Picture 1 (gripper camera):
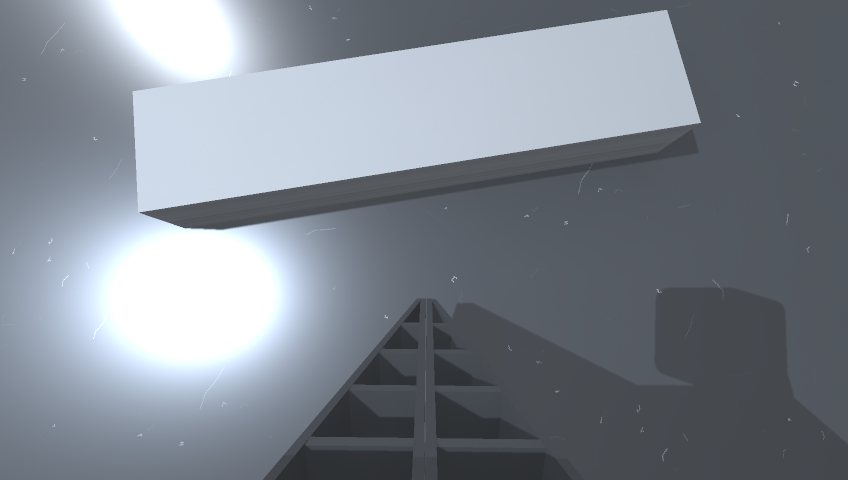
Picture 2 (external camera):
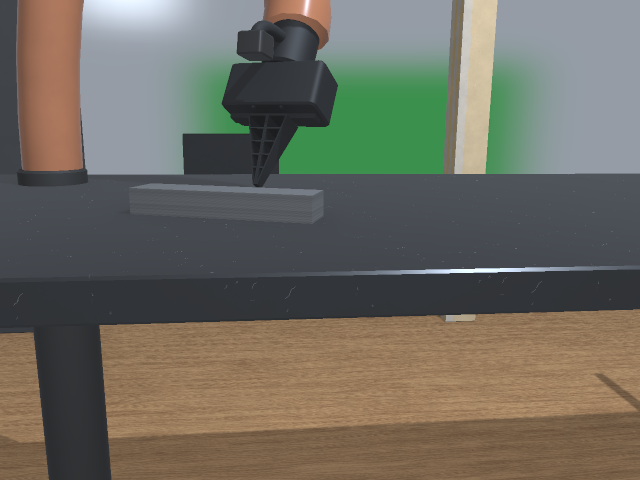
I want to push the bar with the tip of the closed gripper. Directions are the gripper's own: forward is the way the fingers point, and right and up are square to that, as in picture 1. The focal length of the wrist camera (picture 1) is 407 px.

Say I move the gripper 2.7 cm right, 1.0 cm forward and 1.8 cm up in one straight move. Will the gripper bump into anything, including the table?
No.

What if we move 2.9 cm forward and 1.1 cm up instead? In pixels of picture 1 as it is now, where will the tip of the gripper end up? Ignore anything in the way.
(426, 247)

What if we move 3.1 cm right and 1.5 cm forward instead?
(516, 292)

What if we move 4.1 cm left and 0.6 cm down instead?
(295, 328)

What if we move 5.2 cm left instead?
(257, 312)

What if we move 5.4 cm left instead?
(251, 312)

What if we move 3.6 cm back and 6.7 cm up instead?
(428, 69)
